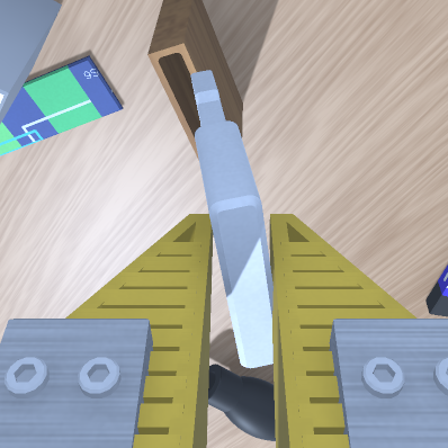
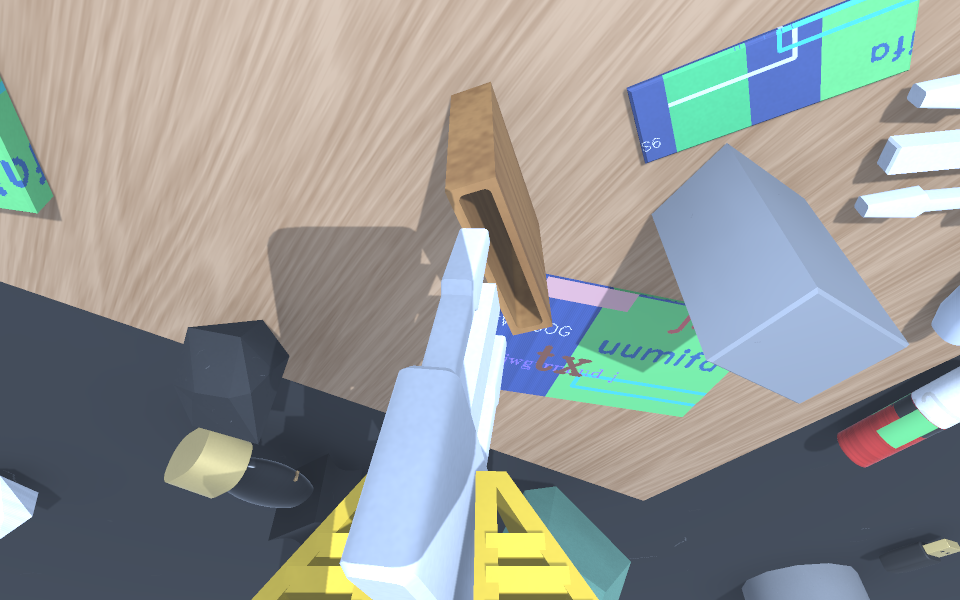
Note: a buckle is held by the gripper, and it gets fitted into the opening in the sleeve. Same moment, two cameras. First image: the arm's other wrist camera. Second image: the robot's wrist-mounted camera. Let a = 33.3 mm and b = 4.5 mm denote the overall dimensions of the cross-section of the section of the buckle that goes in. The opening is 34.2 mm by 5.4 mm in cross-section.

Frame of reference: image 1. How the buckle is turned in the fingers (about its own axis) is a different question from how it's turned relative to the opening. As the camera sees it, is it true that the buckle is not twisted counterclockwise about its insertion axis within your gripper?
No
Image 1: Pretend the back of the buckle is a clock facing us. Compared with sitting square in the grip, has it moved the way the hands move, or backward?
It has moved backward, 7°.
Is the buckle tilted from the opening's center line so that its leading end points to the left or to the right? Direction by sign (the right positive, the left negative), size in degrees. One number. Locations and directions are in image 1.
-9
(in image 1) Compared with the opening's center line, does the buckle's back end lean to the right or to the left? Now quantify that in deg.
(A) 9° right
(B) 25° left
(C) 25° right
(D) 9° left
A
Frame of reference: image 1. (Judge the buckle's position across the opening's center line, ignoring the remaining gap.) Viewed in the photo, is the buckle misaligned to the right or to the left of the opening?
Right
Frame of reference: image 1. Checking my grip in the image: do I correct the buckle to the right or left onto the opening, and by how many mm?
Left, 3.6 mm
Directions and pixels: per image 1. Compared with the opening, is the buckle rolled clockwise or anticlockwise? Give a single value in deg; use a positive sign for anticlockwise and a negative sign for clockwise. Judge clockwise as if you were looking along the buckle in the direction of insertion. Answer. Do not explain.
-12
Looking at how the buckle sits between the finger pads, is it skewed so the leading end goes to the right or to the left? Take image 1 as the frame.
left
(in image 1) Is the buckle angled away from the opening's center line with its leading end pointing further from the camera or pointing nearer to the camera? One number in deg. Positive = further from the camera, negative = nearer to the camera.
5
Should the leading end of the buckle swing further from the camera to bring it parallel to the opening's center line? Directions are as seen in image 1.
no
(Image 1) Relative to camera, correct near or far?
Far
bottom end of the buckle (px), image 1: (212, 132)
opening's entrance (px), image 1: (197, 119)
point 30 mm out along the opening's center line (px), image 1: (186, 205)
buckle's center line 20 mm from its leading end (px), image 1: (224, 185)
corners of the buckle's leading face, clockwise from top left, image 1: (190, 73), (211, 69), (231, 184), (212, 188)
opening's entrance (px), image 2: (505, 267)
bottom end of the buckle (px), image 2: (485, 294)
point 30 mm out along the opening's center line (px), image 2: (514, 412)
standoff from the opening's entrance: 6.1 mm
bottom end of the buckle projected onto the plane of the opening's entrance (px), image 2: (485, 269)
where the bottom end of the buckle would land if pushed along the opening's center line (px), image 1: (213, 117)
